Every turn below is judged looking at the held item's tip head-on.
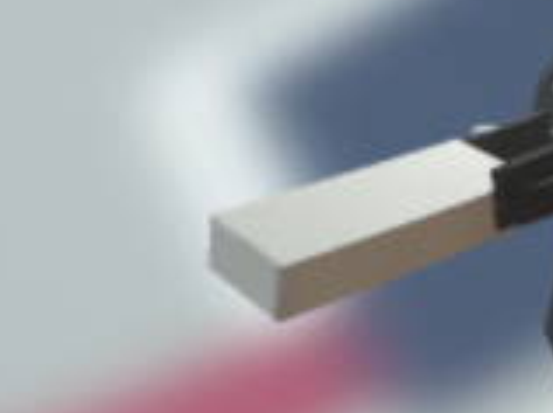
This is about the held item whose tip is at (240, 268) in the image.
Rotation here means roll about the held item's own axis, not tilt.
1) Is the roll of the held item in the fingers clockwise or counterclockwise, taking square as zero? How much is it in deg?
19° clockwise

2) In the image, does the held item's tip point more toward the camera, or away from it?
Toward

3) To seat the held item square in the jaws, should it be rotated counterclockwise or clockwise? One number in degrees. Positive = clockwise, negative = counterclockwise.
-19
